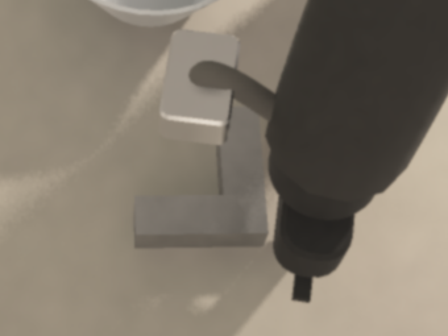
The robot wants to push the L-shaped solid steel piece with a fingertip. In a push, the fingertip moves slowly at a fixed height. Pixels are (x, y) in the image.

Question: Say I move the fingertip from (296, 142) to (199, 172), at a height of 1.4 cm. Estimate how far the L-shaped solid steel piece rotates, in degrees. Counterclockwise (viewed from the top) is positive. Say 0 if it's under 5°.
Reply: 29
